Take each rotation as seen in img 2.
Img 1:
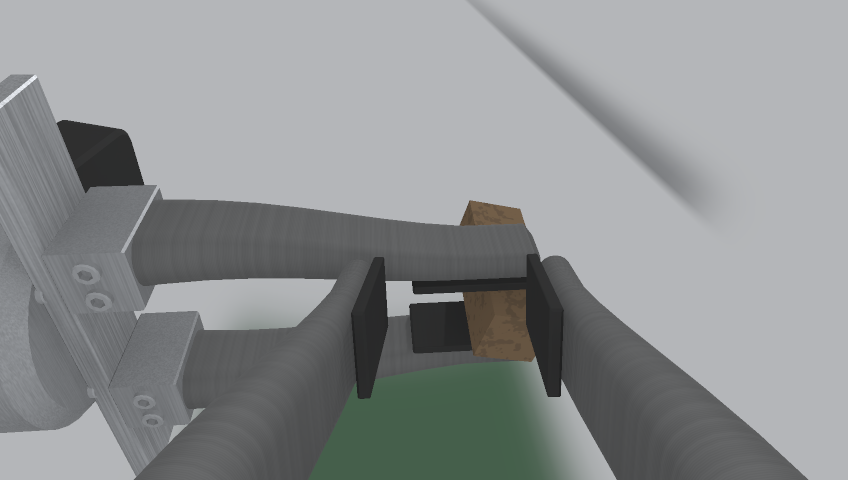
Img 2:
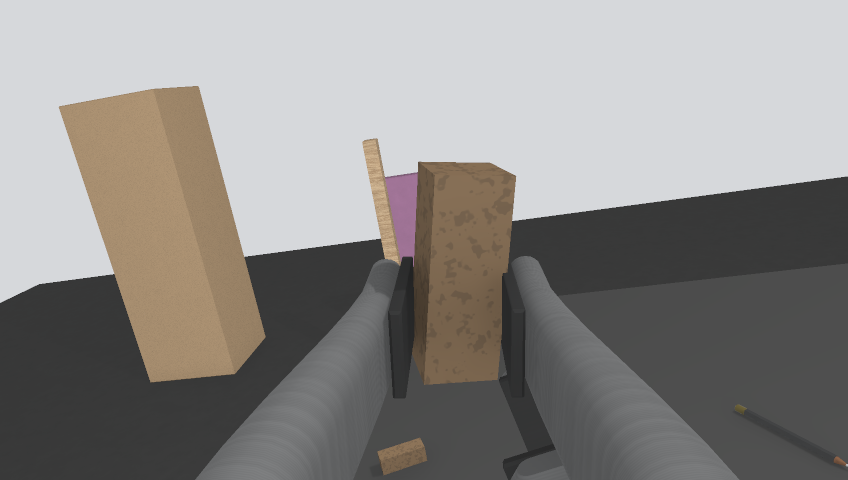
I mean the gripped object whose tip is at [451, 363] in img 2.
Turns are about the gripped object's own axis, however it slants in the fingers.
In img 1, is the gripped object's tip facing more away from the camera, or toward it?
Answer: Toward

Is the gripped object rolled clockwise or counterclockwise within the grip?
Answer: Counterclockwise
